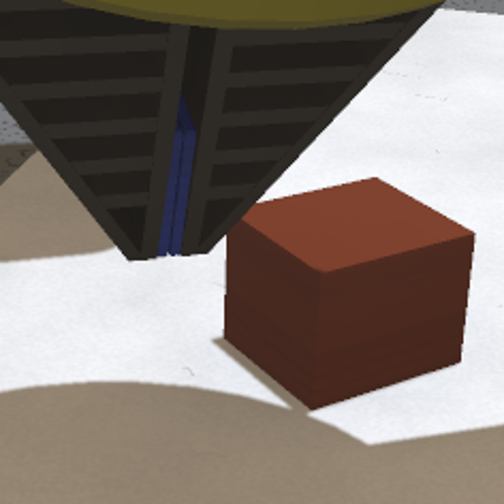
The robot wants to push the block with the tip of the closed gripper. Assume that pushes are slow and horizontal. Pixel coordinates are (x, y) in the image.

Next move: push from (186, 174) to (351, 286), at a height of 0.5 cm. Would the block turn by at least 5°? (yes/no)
yes
